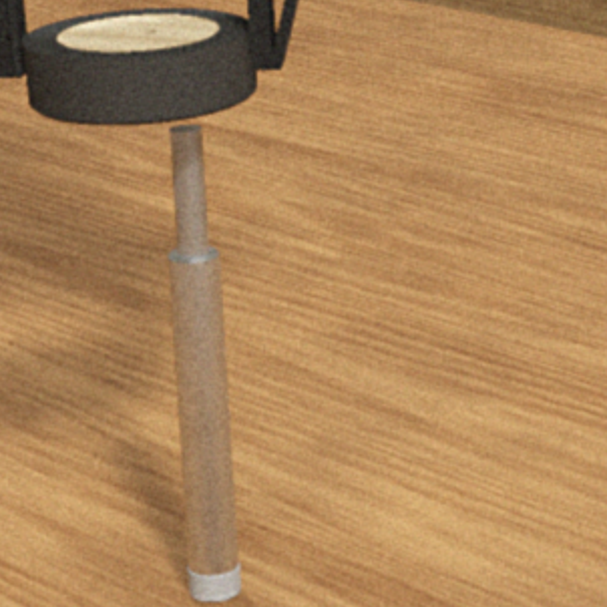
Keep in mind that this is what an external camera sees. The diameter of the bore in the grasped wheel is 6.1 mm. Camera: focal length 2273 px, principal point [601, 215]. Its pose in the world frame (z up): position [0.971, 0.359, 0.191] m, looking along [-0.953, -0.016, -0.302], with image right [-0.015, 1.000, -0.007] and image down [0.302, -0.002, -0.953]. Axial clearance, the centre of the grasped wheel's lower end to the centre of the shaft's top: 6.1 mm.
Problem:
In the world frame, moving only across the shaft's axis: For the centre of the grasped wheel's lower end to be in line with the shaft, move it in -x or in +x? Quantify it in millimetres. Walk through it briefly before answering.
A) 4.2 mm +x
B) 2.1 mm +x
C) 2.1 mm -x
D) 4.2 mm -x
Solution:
Move right ≈ 6.5 mm, along [-0.21, 0.98, 0.00]
Move away from the camera ≈ 0.8 mm, along [-0.98, -0.21, 0.00]
x: 6.5 × -0.21 + 0.8 × -0.98 = -2.1 mm
So: C

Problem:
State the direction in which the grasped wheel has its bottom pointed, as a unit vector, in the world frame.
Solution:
[0.00, 0.02, -1.00]

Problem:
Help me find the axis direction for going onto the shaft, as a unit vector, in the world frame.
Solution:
[0.00, 0.00, -1.00]

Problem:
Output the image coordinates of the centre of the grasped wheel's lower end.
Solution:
[144, 97]

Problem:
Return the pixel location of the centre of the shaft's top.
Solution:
[185, 128]

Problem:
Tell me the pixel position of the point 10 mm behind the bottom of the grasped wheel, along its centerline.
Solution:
[139, 39]

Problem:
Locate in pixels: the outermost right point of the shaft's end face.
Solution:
[201, 127]

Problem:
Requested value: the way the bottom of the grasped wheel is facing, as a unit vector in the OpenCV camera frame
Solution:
[0.03, 0.95, 0.30]

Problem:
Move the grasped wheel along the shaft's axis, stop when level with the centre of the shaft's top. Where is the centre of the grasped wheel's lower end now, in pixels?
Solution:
[146, 132]

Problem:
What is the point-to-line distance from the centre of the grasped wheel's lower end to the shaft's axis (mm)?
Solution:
6.6 mm

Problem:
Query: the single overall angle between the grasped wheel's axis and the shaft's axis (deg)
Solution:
1°
